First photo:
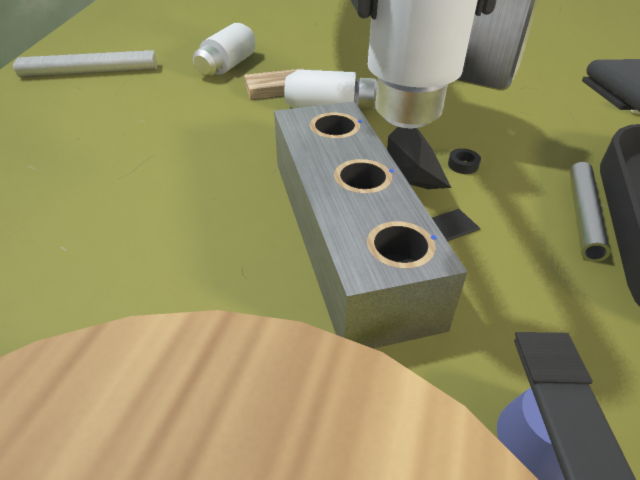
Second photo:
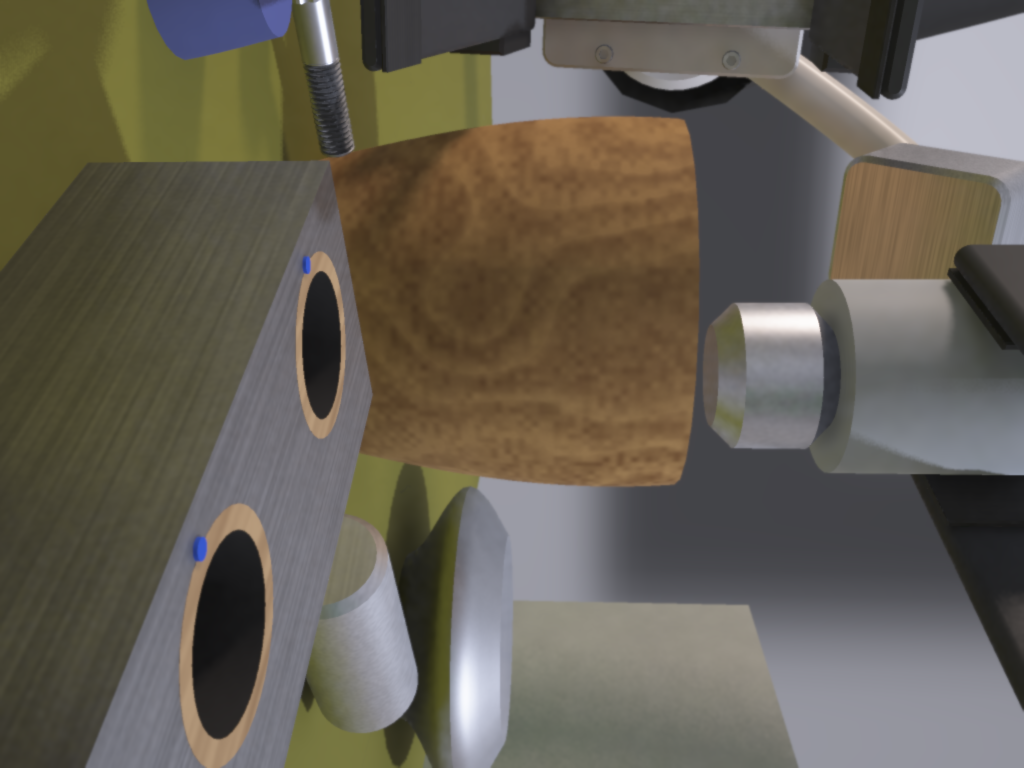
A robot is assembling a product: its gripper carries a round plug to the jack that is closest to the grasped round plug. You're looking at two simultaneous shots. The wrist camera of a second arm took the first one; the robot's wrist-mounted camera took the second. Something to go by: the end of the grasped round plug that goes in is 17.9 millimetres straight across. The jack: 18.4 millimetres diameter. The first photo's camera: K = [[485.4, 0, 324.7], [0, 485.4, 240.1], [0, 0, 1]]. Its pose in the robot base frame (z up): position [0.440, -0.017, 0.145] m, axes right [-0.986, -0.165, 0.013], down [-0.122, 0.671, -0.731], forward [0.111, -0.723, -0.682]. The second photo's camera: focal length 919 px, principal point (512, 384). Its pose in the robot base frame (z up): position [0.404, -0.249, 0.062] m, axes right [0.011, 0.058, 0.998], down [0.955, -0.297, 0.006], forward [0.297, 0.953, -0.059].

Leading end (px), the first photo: (407, 116)
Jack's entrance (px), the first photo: (401, 243)
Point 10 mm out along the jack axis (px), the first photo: (404, 221)
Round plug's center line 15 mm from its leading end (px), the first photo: (415, 62)
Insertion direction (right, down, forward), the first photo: [-0.01, 0.73, 0.68]
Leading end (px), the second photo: (710, 375)
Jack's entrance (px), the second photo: (322, 345)
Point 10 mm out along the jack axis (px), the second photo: (402, 345)
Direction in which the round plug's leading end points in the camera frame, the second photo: [-1.00, -0.01, 0.06]
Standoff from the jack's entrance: 48.0 mm
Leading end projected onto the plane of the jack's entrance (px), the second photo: (327, 373)
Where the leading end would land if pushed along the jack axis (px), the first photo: (389, 244)
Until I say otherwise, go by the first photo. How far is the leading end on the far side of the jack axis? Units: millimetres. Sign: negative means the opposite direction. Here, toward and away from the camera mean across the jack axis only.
-1.3
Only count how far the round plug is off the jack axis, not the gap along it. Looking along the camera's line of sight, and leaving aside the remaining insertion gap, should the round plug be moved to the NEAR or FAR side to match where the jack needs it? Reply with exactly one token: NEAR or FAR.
FAR
